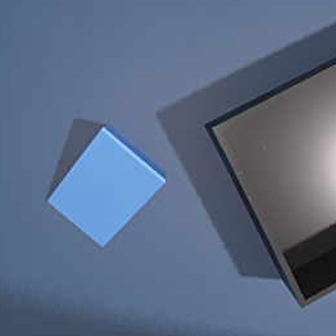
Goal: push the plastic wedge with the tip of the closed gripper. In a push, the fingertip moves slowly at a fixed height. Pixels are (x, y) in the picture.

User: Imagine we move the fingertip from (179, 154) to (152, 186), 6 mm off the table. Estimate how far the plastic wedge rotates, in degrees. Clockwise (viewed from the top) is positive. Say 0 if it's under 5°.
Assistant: 24
